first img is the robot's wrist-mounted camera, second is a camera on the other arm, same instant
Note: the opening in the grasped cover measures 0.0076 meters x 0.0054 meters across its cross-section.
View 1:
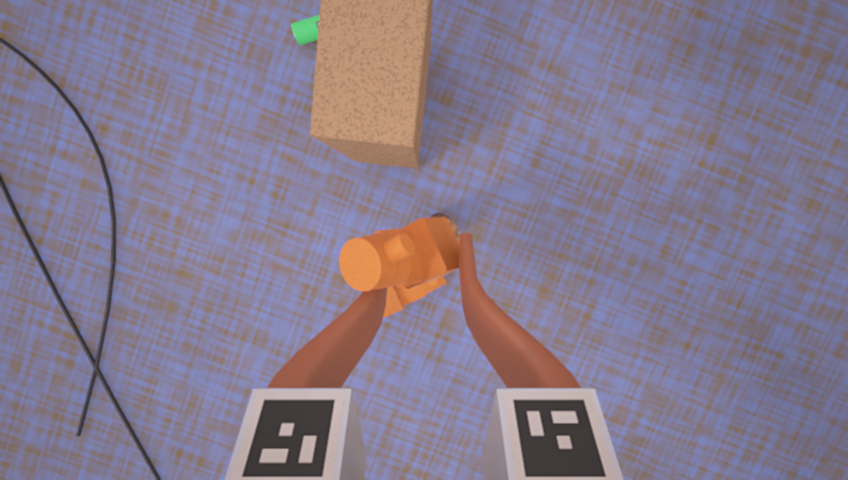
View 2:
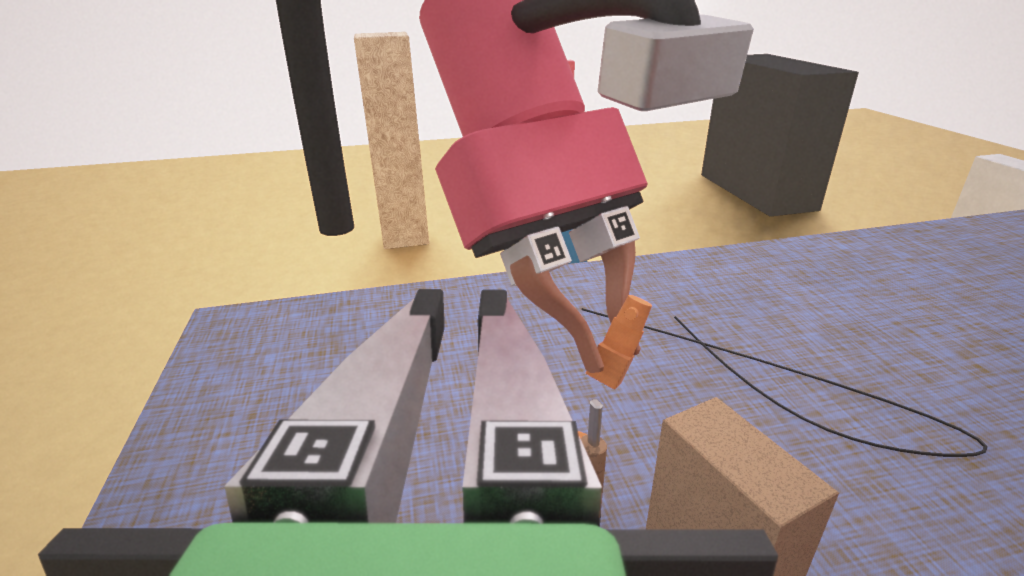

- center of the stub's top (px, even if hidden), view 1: (447,243)
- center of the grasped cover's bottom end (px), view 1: (438,249)
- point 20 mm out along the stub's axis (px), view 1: (451,251)
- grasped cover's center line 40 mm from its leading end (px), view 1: (365,263)
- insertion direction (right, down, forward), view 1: [0.00, -0.09, 1.00]
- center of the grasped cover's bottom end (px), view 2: (603,378)
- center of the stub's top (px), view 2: (596,402)
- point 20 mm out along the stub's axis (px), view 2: (599,370)
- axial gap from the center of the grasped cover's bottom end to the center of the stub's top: 13 mm
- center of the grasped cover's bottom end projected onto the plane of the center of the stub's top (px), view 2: (601,399)
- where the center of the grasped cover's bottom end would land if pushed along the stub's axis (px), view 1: (437,244)
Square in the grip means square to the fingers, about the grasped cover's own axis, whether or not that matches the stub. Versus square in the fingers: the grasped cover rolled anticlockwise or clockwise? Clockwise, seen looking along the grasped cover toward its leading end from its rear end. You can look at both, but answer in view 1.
anticlockwise
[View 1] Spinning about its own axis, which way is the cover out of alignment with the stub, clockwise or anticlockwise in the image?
It's out anticlockwise.
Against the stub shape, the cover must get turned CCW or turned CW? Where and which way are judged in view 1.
CW
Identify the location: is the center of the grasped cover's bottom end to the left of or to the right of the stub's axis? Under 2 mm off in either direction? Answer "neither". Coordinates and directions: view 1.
left
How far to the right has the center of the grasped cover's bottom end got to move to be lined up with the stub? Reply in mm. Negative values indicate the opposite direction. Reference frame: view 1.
+4
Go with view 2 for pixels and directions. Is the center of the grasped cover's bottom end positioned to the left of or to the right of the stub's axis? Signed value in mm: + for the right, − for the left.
+2
